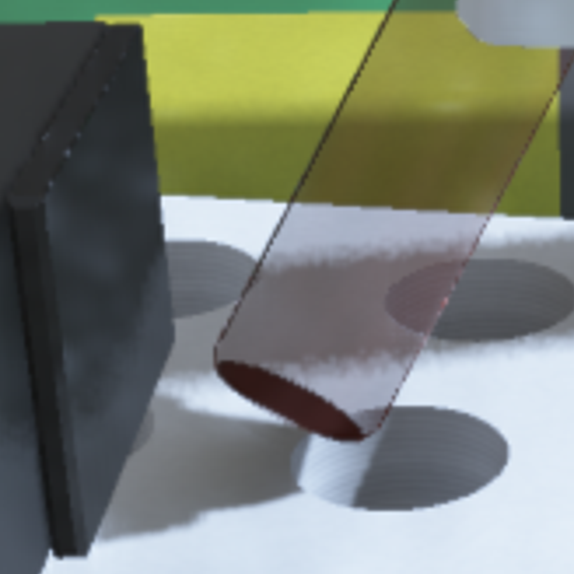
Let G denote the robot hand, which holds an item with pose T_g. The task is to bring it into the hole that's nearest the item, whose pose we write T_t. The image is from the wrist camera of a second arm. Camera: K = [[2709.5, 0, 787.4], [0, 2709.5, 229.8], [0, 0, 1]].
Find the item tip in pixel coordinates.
x=290, y=401
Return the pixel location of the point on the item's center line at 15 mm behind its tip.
x=409, y=172
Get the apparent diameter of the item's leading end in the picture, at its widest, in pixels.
167 px
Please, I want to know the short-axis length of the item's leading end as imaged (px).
41 px
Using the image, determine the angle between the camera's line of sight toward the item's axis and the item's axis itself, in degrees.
76°
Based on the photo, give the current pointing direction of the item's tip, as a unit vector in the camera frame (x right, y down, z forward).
[-0.47, 0.87, 0.11]
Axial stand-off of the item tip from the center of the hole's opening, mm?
4 mm
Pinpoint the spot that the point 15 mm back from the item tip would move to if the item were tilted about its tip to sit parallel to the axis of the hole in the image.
x=272, y=160
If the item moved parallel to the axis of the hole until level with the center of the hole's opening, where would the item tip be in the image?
x=294, y=461
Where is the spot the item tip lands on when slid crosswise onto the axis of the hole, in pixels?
x=397, y=397
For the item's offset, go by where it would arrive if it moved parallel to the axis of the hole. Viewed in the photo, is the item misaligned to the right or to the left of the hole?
Left
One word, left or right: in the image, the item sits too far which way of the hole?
left
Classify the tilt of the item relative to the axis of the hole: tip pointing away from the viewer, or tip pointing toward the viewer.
Toward
